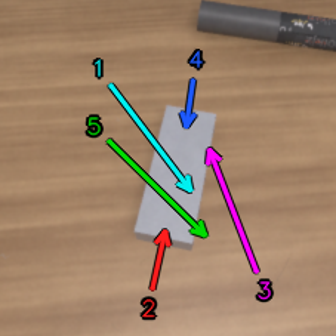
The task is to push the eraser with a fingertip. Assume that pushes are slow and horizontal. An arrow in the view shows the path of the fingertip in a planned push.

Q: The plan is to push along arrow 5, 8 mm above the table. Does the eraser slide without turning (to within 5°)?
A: No
